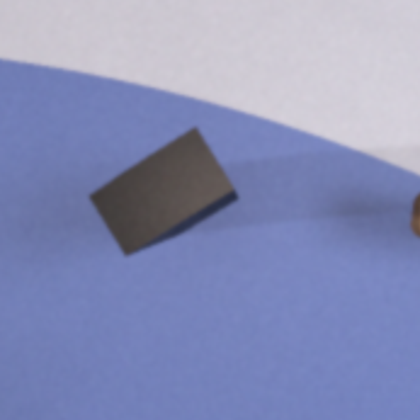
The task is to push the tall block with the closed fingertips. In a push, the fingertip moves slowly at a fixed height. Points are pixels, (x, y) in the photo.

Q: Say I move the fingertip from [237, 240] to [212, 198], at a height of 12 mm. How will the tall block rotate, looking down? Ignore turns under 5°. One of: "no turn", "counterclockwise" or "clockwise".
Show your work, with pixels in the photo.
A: In the photo, it goes mostly up.
The center of mass is at [185, 196]. Projected to the push's height, it's at [196, 199].
The push's line passes right of the center of mass.
Pushing up, right of the center of mass, turns it counterclockwise.
Answer: counterclockwise
